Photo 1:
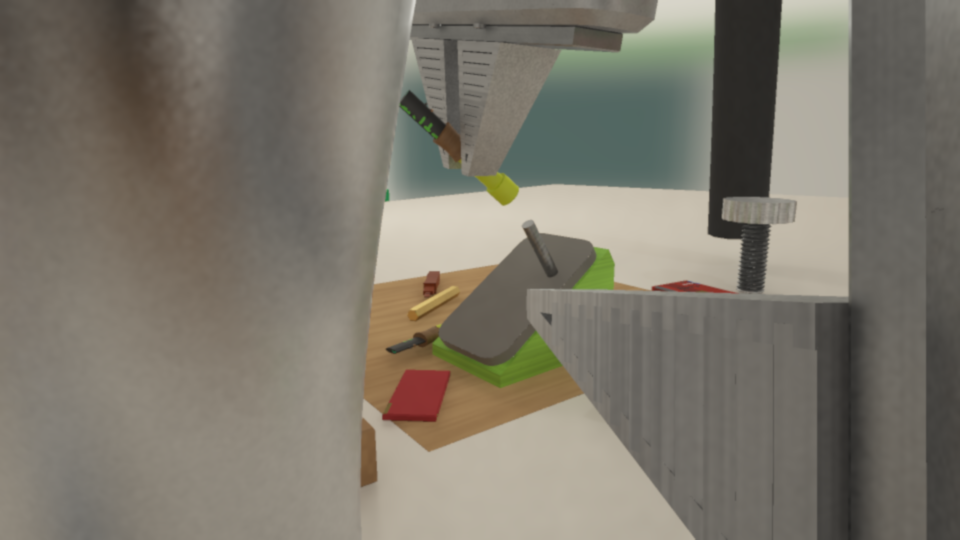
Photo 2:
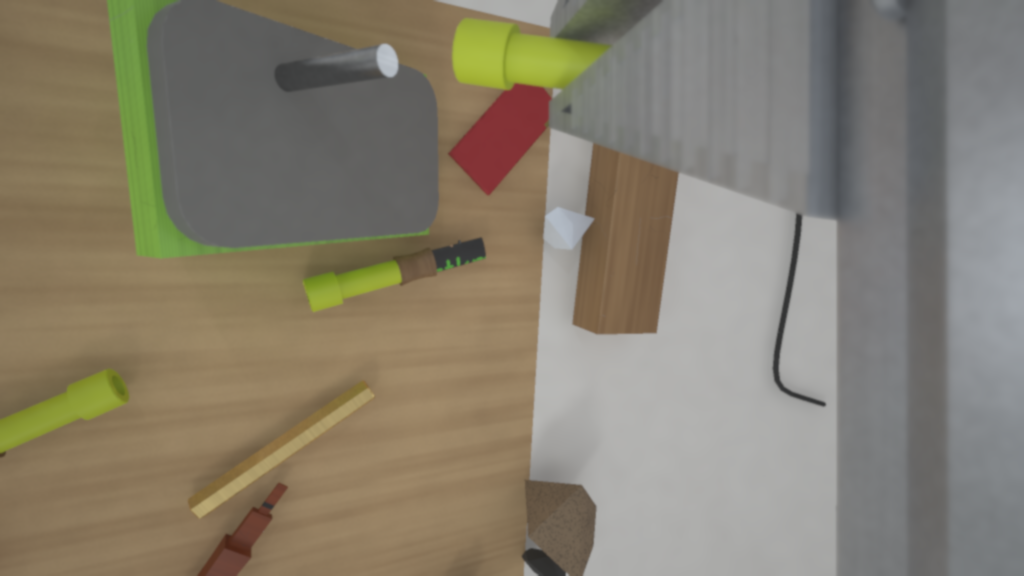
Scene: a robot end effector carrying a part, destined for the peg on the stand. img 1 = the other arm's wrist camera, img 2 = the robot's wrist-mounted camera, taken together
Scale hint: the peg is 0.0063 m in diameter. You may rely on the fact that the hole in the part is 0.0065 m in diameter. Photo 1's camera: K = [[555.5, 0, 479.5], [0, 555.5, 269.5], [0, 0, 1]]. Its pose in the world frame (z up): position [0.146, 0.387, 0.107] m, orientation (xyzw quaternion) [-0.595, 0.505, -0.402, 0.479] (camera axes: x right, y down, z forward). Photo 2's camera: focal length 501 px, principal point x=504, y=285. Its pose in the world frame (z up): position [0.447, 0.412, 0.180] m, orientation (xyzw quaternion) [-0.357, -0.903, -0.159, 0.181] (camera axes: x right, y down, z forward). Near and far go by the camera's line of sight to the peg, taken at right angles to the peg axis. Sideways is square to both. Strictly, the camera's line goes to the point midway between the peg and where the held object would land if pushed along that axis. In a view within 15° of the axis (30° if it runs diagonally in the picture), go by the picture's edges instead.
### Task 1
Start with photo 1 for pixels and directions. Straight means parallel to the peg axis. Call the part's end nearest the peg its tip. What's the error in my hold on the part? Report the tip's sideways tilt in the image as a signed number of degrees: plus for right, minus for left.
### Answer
18°
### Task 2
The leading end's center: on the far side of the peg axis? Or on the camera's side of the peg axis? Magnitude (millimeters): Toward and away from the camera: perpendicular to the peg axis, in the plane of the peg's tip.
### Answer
Camera's side, 1.0 mm
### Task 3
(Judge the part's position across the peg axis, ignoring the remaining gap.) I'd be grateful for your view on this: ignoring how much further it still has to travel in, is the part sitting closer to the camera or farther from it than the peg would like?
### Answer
closer
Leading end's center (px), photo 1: x=510, y=196
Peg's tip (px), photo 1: x=527, y=223
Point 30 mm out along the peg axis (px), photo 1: x=501, y=171
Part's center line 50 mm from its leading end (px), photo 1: x=430, y=122
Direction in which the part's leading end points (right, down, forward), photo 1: [0.69, 0.56, 0.46]
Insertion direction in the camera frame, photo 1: [0.43, 0.73, 0.52]
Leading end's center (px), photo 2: x=463, y=51
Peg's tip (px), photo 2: x=387, y=60
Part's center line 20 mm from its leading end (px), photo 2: x=565, y=64
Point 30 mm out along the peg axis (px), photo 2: x=515, y=38
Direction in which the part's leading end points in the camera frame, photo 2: [-0.95, -0.23, 0.22]
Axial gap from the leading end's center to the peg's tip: 17.6 mm
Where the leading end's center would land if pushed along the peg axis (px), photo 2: x=393, y=62
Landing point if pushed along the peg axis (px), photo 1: x=525, y=226
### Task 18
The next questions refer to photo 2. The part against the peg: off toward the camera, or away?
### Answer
away
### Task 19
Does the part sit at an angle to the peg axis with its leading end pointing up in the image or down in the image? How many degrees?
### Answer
Up, 15°
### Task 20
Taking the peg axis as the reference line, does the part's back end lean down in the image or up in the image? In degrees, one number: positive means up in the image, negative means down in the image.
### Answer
-15
